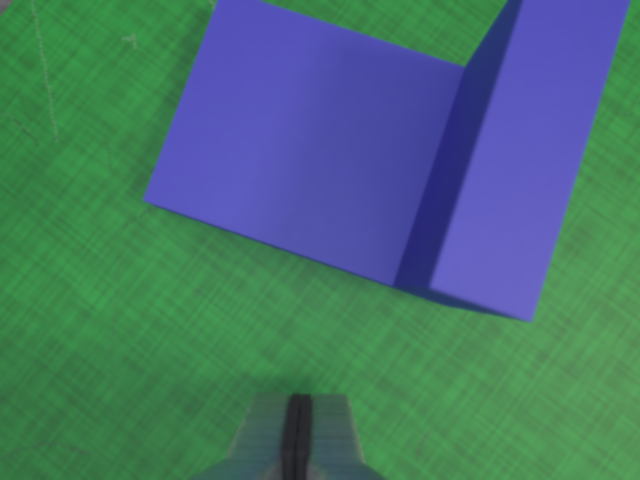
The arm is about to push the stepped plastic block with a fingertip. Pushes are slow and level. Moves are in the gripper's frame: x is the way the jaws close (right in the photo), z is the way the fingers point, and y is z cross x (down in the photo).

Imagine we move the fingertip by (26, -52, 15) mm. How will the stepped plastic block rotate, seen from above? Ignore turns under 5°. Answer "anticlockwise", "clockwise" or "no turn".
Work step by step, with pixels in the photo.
The push goes from (301, 415) to (426, 164).
In the photo, it goes mostly up.
The center of mass is at (389, 155). Projected to the push's height, it's at (386, 162).
The push's line passes right of the center of mass.
Pushing up, right of the center of mass, turns it counterclockwise.
Answer: anticlockwise
